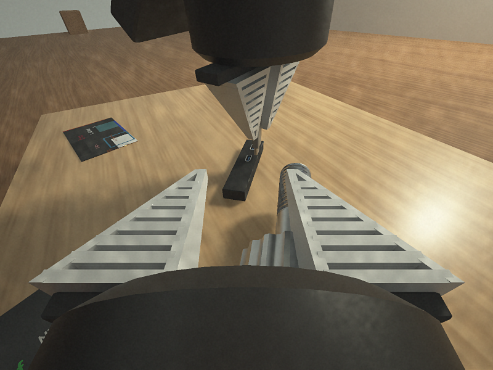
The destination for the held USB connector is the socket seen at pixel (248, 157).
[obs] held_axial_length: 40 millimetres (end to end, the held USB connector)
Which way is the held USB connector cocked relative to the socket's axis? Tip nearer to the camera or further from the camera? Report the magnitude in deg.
Hard to tell from this view: somewhere between 29.0° nearer and 0.0°. A closer look or another angle would help.
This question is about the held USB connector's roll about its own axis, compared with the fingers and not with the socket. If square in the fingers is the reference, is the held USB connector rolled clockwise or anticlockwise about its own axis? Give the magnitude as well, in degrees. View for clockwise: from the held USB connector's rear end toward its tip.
Unclear from this view: probably between 0.0° and 43.0° anticlockwise. A closer look or another angle would help.
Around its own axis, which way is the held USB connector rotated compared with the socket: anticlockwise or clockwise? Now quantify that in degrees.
Hard to tell from this view: somewhere between 39.0° clockwise and 4.0° anticlockwise. A closer look or another angle would help.
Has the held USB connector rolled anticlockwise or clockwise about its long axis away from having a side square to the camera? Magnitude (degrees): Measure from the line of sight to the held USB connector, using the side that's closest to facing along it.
Can't tell exactly from this view: somewhere between 45.0° clockwise and 3.0° clockwise. A closer look or another angle would help.
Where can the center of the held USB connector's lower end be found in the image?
x=256, y=153
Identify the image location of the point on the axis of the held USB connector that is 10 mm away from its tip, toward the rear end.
x=256, y=141
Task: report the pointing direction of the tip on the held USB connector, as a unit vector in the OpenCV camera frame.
[0.01, 0.82, 0.57]
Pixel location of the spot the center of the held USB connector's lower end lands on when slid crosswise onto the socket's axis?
x=248, y=153
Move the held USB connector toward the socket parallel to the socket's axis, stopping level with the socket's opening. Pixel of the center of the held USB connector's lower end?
x=256, y=157
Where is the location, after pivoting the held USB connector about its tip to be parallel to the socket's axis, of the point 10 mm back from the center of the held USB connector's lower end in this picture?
x=256, y=142
